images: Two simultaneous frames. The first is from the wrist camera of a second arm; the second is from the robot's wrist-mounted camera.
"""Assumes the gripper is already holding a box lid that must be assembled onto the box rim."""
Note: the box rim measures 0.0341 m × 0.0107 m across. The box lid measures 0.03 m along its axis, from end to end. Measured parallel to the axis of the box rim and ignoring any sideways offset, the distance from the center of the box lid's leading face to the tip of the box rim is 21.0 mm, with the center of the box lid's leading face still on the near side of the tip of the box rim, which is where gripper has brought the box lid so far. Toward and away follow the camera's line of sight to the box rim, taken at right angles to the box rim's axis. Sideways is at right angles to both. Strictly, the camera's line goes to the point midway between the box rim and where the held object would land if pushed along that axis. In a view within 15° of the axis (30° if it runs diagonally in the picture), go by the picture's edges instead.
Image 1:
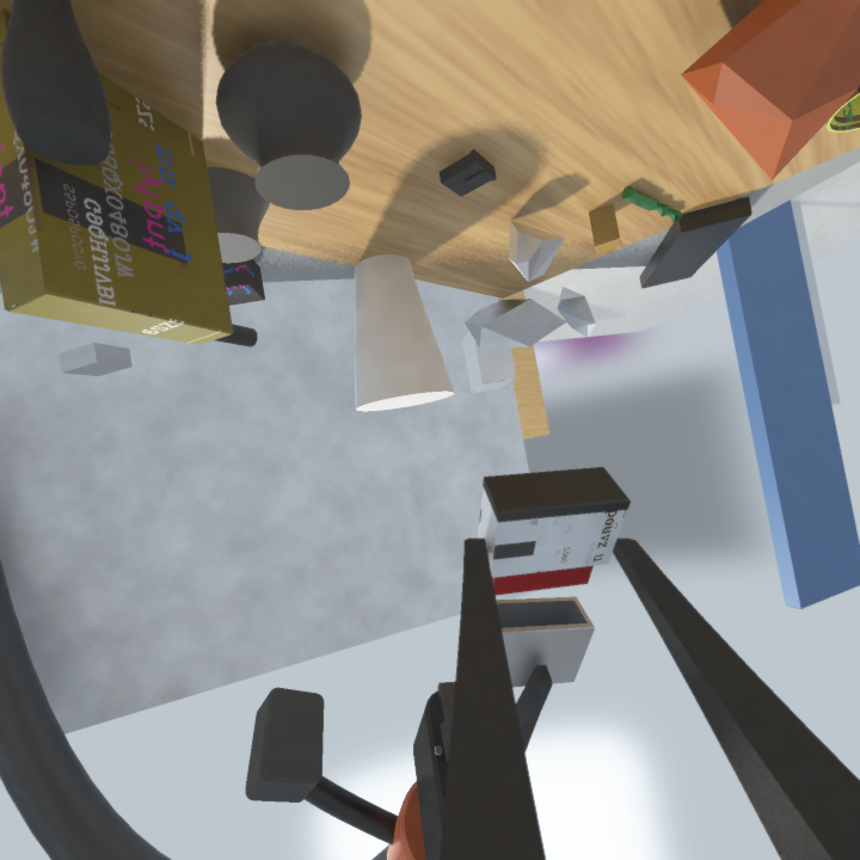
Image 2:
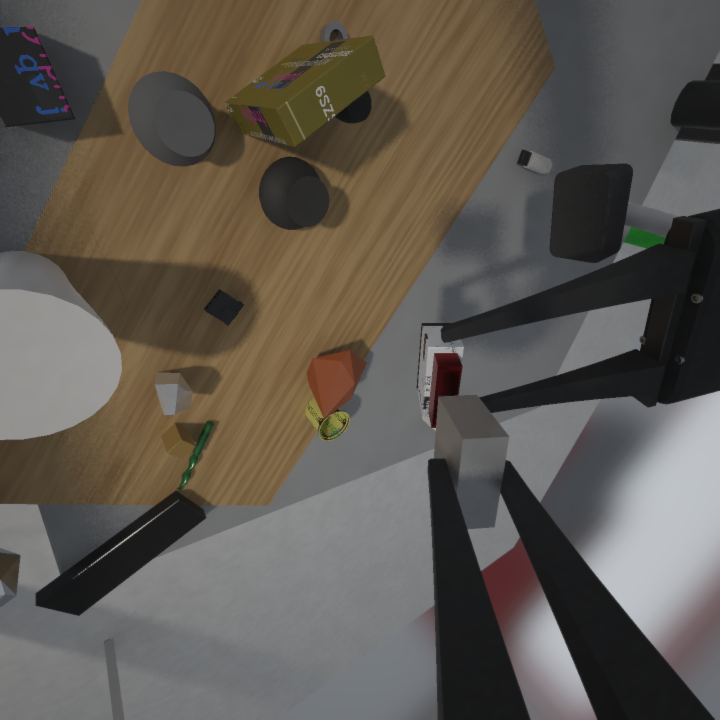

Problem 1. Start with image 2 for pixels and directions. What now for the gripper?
Tilt the box lid's back end 8° left and 5° to the far side, pivoting on its leading end. Move the box lid 1.4 mm right and 4.5 mm to the near side. Then push it straight on.

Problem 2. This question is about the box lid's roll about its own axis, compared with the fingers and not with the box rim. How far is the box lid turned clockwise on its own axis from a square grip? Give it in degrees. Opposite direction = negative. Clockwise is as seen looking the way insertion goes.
0

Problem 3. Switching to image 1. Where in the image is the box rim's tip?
[535, 577]

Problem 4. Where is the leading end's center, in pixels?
[538, 613]

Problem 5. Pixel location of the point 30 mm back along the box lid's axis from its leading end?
[521, 668]

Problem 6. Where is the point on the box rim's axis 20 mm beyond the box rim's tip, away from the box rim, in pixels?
[527, 613]

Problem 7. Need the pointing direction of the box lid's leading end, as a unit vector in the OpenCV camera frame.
[0.13, -0.90, -0.42]

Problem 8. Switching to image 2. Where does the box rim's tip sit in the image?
[446, 398]

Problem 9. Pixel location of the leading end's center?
[453, 436]

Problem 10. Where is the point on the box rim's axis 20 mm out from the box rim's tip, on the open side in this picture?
[454, 426]

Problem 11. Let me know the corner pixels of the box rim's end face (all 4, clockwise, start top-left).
[437, 366], [462, 366], [453, 428], [431, 427]

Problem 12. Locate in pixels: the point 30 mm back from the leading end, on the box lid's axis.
[479, 485]

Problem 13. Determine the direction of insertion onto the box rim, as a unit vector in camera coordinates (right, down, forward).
[0.02, -0.49, 0.87]

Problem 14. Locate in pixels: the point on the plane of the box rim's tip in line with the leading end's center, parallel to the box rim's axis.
[445, 407]

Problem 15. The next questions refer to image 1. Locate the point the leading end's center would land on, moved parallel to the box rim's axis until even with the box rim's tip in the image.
[548, 575]

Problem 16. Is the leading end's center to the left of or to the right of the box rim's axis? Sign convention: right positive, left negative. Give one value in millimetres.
4.0
